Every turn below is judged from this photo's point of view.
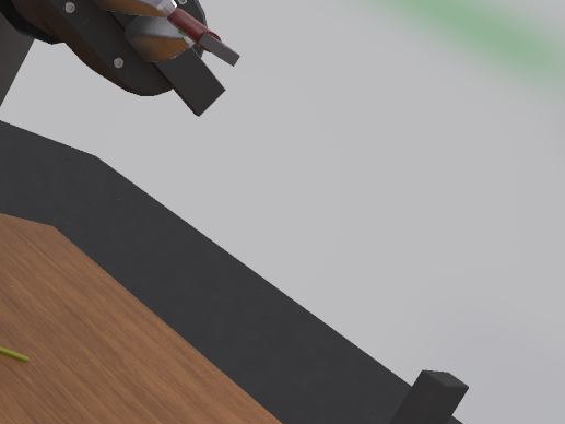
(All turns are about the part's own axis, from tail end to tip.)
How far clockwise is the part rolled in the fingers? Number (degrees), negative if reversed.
-19
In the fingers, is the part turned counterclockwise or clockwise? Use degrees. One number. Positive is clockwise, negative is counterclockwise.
-19
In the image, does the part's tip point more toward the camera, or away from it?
Toward
